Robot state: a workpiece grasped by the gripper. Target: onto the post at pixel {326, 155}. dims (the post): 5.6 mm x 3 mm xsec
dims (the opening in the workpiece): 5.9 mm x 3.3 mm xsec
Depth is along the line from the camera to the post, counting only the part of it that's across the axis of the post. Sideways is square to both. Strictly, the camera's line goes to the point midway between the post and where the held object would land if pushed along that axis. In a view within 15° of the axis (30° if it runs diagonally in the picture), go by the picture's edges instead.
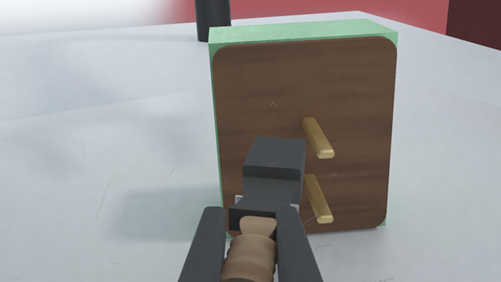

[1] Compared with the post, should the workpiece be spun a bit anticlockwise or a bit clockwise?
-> anticlockwise

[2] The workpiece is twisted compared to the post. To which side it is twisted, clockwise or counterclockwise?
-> Clockwise

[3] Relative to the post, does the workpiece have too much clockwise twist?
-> Yes.

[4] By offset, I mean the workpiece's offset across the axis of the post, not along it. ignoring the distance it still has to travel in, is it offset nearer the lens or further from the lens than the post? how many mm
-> nearer the lens, 8.0 mm

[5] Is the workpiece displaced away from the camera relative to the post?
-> No

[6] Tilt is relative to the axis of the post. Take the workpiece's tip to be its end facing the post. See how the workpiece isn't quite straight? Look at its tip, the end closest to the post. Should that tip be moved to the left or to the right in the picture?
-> Left

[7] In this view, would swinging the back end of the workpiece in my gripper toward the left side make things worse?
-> Yes

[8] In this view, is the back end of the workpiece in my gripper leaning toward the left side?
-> Yes

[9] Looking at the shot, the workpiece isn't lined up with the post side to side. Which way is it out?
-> Left

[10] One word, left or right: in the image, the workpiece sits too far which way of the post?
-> left
